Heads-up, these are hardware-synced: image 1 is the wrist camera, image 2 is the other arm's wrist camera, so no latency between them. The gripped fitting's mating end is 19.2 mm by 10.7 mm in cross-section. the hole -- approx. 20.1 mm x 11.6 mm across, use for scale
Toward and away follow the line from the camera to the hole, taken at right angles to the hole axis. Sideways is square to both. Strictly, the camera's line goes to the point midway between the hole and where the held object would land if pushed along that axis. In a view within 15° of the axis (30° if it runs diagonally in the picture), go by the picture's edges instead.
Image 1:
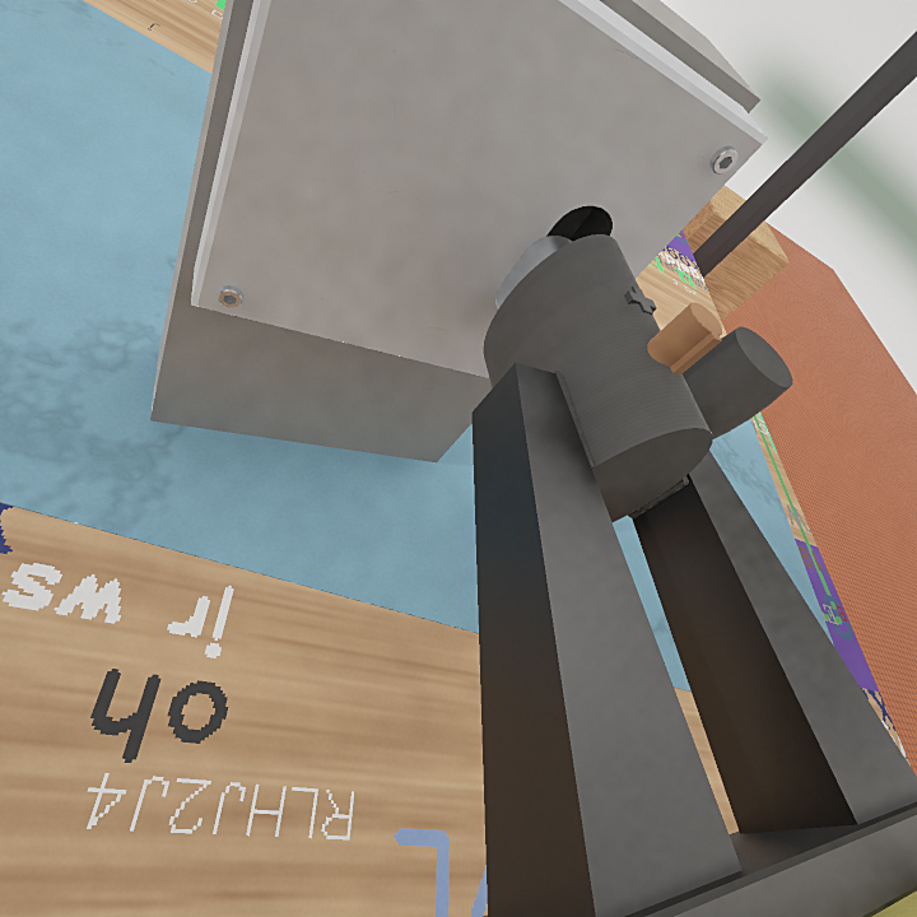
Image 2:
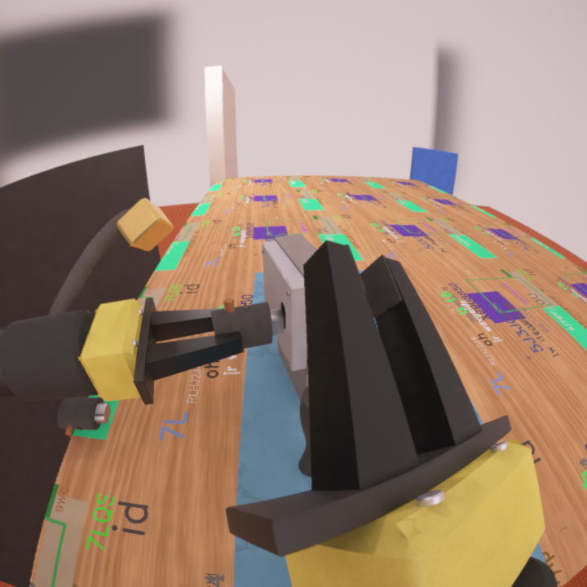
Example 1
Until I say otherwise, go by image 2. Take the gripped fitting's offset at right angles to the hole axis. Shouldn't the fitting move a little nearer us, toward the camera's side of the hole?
Yes

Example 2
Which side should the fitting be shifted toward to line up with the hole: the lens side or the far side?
the lens side

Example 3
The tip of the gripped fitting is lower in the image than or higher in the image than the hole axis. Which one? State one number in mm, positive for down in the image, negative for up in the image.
+3.4

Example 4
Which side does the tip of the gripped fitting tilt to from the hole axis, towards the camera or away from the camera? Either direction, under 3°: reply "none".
none

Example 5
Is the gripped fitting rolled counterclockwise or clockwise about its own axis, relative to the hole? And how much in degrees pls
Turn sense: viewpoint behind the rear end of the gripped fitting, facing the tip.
0°

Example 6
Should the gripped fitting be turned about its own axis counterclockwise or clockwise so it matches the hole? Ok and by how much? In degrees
0°

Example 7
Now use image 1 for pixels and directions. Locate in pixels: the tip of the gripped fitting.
[534, 275]

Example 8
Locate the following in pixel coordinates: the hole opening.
[565, 253]

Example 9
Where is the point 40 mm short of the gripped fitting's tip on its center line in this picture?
[598, 453]

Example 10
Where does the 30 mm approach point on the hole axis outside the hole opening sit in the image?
[617, 380]

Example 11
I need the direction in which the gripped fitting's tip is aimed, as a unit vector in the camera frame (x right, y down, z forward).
[-0.17, -0.84, 0.51]

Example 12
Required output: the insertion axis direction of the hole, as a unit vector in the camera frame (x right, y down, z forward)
[-0.17, -0.84, 0.51]

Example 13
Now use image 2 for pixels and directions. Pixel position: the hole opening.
[283, 315]

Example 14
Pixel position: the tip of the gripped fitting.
[282, 320]

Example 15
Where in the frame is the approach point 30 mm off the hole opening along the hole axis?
[239, 323]

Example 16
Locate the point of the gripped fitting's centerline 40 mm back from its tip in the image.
[224, 331]

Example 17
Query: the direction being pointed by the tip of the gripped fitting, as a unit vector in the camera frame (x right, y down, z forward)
[0.95, -0.15, 0.26]

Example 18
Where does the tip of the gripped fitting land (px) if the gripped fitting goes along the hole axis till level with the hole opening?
[282, 320]

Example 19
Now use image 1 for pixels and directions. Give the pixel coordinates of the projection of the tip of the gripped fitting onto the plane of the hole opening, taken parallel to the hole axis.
[534, 275]
